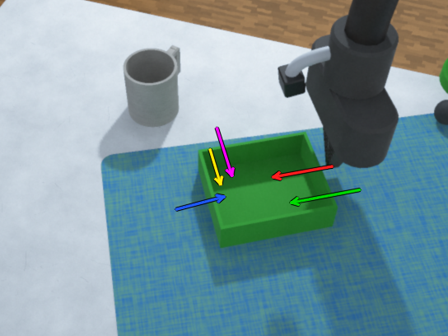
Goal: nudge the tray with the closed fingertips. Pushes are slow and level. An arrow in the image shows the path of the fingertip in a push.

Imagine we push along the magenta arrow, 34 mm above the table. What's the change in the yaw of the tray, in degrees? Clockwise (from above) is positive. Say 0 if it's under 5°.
-17
